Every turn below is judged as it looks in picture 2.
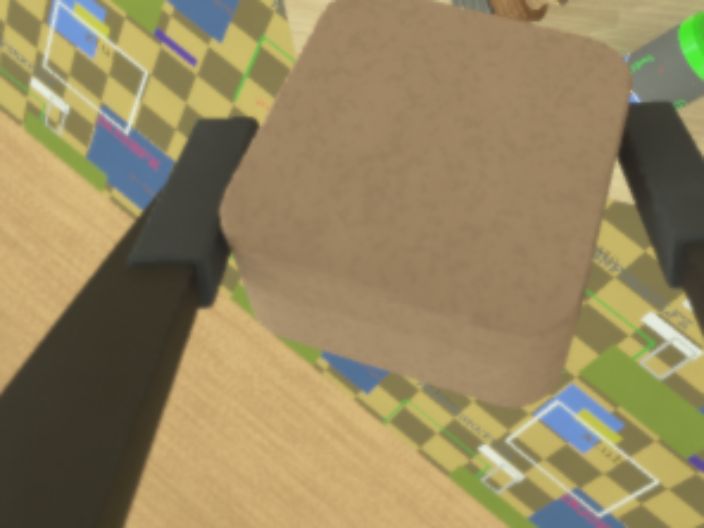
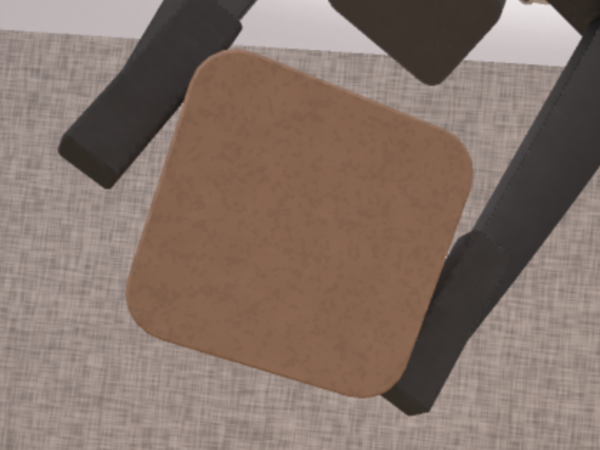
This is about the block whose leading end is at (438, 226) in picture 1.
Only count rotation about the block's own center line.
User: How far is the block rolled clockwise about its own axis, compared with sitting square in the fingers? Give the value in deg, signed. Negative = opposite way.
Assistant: -19
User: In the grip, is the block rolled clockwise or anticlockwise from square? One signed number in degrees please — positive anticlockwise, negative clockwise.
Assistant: 19
